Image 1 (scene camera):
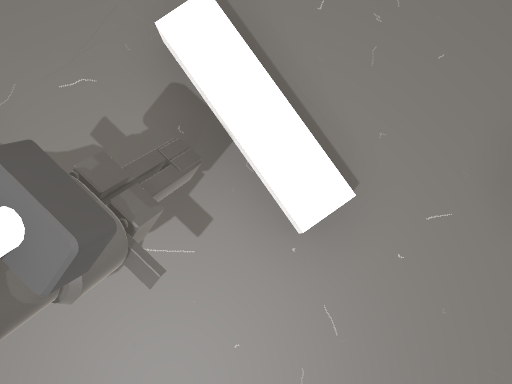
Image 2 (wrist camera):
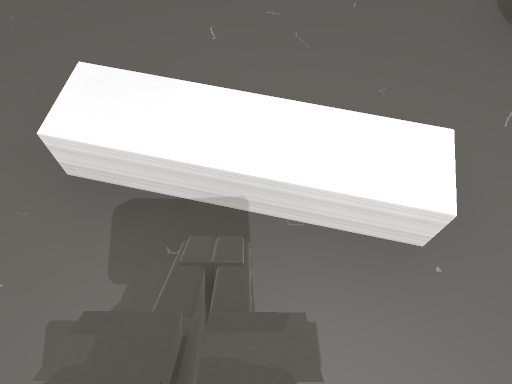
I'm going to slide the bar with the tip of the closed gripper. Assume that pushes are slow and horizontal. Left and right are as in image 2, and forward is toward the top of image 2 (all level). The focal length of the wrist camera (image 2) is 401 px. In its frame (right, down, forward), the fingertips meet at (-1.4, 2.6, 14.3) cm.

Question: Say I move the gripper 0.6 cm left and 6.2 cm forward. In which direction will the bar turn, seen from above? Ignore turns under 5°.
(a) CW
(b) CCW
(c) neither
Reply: a

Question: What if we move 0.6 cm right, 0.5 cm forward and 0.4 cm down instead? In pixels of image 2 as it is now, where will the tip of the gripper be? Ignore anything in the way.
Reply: (234, 254)

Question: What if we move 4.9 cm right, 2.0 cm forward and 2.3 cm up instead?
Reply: (363, 186)

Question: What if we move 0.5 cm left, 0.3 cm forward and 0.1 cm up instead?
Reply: (204, 256)

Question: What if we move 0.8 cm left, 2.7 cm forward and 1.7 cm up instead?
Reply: (194, 175)

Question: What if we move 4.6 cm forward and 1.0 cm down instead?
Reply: (222, 169)

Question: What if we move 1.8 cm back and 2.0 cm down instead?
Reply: (217, 327)
